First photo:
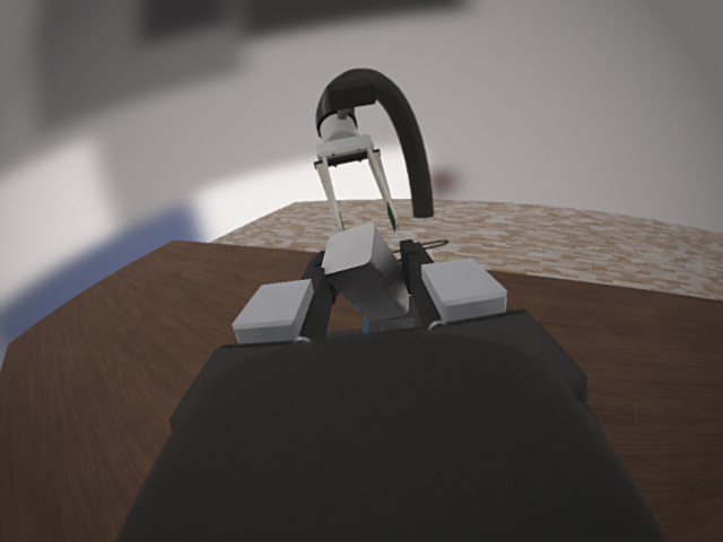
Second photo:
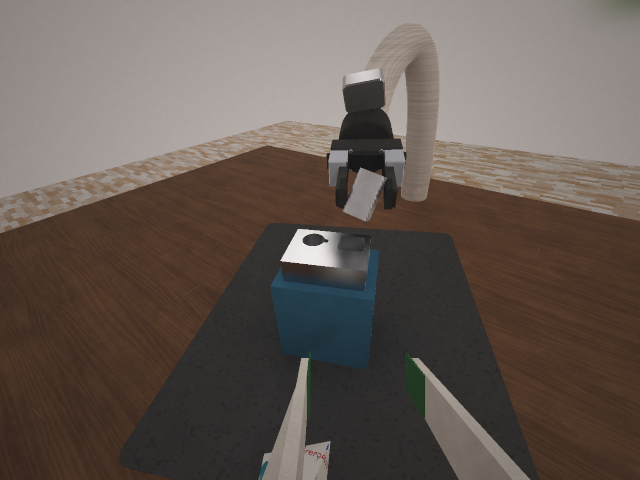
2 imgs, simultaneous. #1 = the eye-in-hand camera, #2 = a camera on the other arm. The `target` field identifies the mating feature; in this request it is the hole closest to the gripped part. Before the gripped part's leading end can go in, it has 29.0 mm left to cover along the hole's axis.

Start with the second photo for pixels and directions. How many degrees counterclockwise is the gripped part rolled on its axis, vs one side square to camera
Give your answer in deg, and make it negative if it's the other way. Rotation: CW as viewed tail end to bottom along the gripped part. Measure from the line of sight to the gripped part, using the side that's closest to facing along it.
-8
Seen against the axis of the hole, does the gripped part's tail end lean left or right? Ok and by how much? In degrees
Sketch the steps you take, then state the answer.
Bottom at (356, 215)
30 mm back along its center line: (368, 186)
If it were straight, that would be at (357, 186)
The difference has a component of 11.7 px right
At about 1.09 px/mm, that's 11.7 / 1.09 = 10.7 mm
Its tail end leans asin(10.7 / 30) = 21° that way, so its bottom points left
Answer: 21° right
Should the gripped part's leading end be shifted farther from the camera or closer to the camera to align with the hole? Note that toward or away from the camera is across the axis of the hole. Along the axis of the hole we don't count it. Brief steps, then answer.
The second photo: bottom at (356, 215), hole at (351, 243)
The first photo: bottom at (387, 298), hole at (397, 331)
Let g be the gap along the axis, d the offset away from the second photo's camera, and s the offset to the right in the second photo
s ≈ 4.0 mm
In the second photo it looks 27.1 mm out along the axis: 0.83 g + 0.56 d = 27.1
In the first photo it looks 18.6 mm out along the axis: 0.77 g - 0.63 d - 0.04 s = 18.6
Solving: g = 28.9 mm, d = 5.6 mm
Answer: closer
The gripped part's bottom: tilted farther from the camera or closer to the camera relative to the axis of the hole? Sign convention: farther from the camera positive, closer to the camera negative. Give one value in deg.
-20
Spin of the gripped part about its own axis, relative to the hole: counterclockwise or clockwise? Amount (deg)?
9° clockwise
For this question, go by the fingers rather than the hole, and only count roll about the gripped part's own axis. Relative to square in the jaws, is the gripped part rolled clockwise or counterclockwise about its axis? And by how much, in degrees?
11° clockwise
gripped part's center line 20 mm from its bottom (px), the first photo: (370, 277)
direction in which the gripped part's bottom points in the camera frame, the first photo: [0.47, 0.59, 0.66]
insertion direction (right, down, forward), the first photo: [0.15, 0.88, 0.44]
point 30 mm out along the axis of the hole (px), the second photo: (352, 217)
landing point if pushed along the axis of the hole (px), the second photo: (355, 240)
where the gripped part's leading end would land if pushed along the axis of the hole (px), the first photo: (392, 338)
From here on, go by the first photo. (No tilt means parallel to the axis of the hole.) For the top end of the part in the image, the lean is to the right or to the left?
left
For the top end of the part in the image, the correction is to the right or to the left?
right
